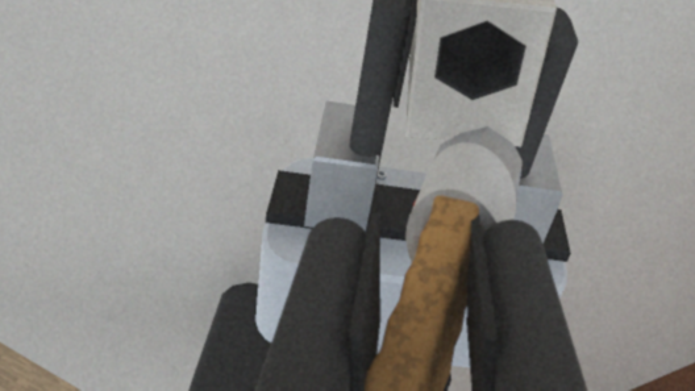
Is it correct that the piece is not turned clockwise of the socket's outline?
Yes
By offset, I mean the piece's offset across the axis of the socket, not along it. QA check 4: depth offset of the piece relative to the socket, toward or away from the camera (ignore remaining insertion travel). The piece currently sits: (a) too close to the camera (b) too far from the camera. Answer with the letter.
b
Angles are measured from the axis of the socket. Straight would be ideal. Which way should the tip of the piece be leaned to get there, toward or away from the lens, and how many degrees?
Toward the lens, 2°
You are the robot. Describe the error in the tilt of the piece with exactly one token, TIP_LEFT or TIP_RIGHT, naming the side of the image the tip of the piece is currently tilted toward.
TIP_RIGHT
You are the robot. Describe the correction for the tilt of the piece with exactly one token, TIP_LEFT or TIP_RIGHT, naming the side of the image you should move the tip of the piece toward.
TIP_LEFT
